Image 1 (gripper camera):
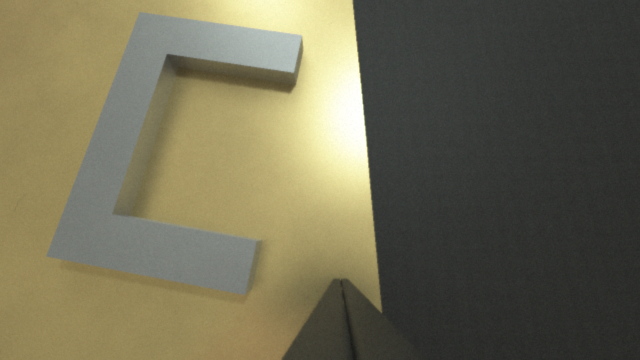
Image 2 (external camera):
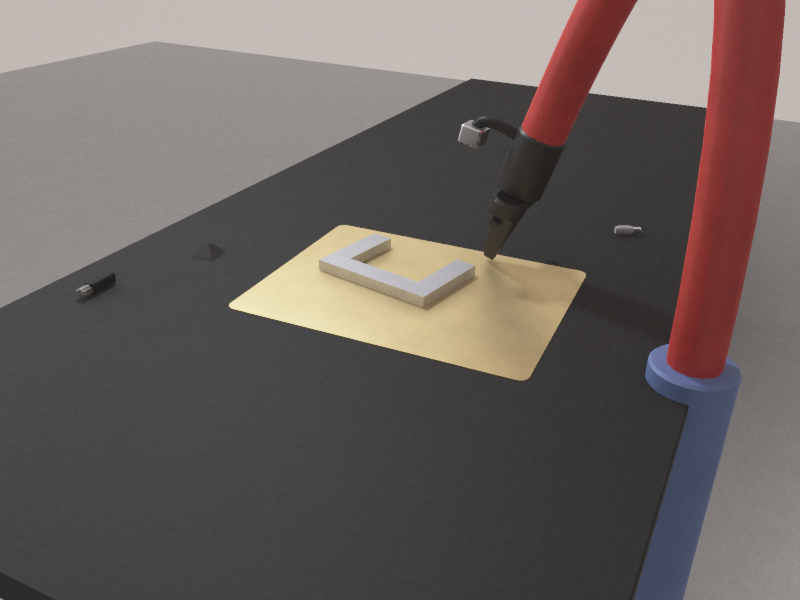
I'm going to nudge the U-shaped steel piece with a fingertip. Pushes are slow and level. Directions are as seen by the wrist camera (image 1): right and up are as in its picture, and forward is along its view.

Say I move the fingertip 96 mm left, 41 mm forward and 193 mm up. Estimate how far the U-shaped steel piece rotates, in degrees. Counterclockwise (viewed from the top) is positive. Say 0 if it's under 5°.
28

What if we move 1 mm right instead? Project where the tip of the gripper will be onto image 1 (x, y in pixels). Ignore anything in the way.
(342, 289)

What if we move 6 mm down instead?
(340, 300)
